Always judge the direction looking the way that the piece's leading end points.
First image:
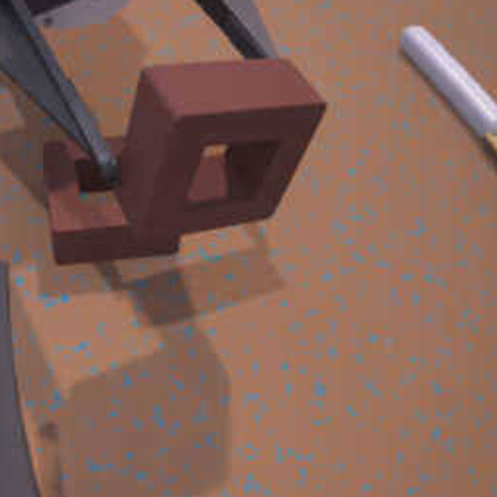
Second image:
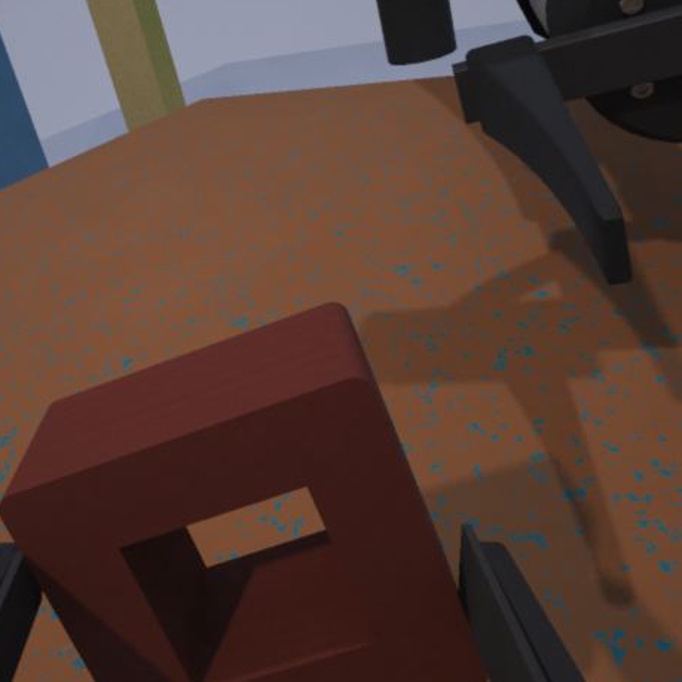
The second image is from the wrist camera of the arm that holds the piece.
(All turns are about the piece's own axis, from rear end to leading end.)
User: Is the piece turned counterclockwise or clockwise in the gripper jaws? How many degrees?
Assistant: counterclockwise, 21.4°

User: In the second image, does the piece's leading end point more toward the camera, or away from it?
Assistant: away
